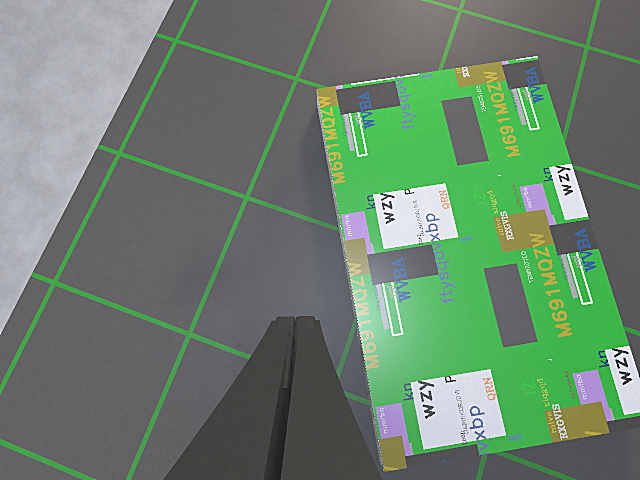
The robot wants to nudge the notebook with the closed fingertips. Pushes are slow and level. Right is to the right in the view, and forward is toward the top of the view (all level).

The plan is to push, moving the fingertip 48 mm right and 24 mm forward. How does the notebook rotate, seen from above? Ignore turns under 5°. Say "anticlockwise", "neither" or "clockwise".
neither
